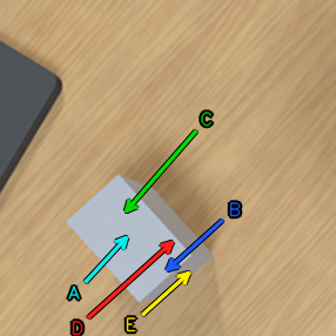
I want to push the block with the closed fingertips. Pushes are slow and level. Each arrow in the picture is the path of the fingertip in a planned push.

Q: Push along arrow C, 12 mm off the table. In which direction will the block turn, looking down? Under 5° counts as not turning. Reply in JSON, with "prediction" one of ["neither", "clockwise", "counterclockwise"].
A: {"prediction": "counterclockwise"}
